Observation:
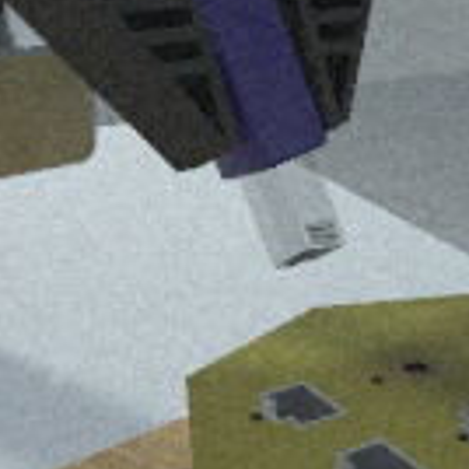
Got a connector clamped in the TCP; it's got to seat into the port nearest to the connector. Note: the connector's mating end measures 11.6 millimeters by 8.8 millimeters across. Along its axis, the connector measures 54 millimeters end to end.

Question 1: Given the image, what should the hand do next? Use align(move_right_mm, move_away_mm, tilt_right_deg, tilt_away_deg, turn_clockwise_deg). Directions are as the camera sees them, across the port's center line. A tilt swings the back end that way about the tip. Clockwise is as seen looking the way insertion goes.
align(-2.3, -1.7, 19, -11, 5)
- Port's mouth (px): [302, 403]
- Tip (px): [310, 254]
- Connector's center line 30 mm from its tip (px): [237, 67]
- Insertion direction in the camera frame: [0.02, 0.92, 0.40]
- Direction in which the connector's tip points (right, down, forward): [0.35, 0.91, 0.23]
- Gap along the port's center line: 25 mm
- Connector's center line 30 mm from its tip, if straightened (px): [303, 56]
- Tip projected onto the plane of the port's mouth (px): [316, 398]
